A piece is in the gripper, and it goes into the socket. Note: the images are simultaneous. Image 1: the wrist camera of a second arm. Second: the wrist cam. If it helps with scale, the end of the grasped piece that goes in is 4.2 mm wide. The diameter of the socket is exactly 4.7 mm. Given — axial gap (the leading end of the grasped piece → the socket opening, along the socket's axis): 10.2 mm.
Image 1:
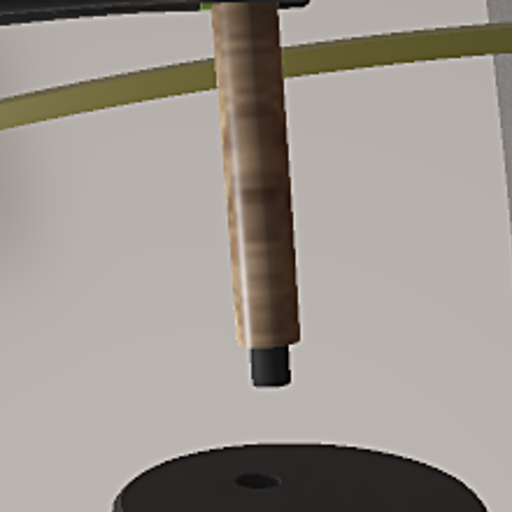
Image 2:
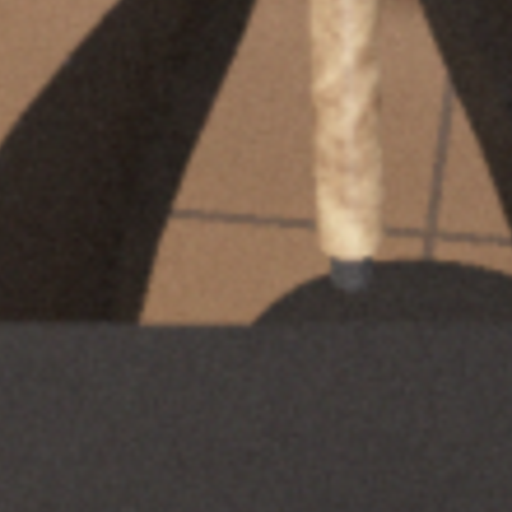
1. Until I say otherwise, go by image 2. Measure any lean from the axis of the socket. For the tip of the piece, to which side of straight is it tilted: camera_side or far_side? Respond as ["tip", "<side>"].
["tip", "far_side"]

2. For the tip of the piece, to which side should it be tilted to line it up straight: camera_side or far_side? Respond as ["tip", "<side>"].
["tip", "camera_side"]

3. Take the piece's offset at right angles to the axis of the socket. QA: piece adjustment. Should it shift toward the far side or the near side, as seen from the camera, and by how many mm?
Near side, 1.4 mm

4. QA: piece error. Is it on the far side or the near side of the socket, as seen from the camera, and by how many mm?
Far side, 1.4 mm

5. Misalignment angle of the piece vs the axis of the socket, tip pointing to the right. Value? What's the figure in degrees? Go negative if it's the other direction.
2

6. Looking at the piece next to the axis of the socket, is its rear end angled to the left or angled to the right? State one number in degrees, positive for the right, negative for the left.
-2

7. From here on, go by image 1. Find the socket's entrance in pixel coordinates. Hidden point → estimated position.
(257, 480)

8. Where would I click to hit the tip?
(271, 383)

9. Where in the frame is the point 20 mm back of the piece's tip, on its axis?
(258, 199)

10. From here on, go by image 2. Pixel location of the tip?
(352, 278)

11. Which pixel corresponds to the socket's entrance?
(377, 375)

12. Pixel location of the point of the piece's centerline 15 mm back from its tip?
(348, 148)

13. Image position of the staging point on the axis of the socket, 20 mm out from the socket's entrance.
(379, 197)

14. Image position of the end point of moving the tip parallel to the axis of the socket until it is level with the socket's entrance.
(351, 367)

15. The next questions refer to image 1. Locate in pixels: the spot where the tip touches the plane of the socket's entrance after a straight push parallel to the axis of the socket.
(270, 472)
